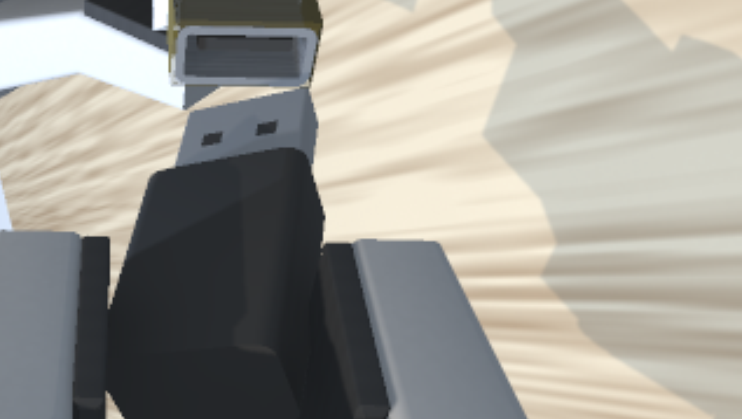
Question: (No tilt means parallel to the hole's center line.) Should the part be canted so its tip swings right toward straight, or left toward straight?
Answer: Left
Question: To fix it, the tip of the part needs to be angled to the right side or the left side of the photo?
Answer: It needs to be angled to the left side.
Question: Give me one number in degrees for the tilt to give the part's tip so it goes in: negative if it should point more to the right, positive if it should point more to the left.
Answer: +12°
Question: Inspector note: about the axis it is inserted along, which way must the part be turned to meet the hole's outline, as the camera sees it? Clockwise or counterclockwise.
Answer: clockwise
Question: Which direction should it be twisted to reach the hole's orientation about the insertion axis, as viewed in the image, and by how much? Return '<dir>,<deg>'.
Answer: clockwise,23
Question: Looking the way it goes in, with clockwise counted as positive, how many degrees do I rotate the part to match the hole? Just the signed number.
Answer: +23
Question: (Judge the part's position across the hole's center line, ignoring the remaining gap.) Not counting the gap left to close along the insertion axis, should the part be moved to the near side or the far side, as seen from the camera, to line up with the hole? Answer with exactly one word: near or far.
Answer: near
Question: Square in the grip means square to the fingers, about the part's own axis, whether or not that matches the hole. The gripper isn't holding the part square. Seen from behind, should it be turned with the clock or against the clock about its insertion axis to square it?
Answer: It should be turned with the clock.
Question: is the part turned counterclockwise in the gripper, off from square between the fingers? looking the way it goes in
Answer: yes
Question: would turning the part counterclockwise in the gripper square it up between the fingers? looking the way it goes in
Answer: no
